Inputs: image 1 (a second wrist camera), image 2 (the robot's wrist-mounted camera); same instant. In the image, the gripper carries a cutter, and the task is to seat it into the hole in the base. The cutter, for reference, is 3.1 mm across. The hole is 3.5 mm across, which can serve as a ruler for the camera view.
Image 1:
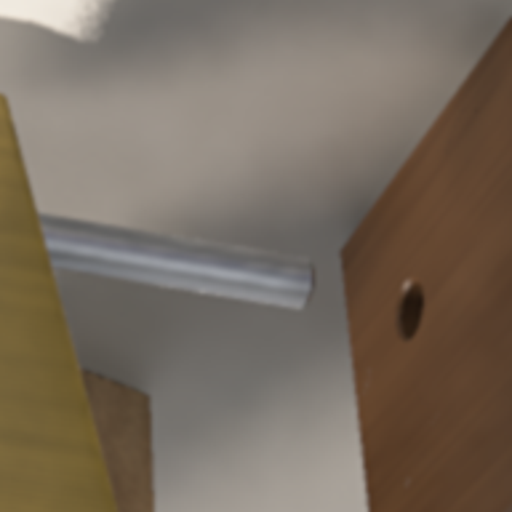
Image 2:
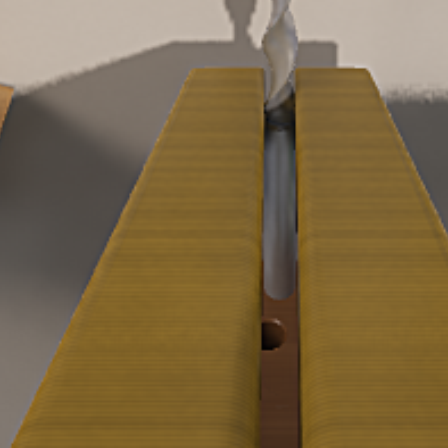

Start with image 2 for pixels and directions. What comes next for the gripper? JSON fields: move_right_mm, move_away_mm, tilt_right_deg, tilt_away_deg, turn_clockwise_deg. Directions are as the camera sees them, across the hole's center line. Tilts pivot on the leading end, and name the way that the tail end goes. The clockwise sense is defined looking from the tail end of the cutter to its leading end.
{"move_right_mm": -1.2, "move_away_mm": 0.2, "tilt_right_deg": 0, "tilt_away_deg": 0, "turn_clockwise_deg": 0}
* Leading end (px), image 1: (306, 283)
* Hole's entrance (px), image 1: (409, 309)
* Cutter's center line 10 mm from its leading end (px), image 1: (145, 256)
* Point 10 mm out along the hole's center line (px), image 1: (252, 283)
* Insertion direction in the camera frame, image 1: [0.97, 0.18, 0.17]
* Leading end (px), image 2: (279, 289)
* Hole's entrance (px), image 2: (268, 334)
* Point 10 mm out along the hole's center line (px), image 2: (267, 266)
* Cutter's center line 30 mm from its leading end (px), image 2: (279, 49)
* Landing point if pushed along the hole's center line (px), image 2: (279, 335)
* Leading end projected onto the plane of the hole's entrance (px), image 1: (417, 302)
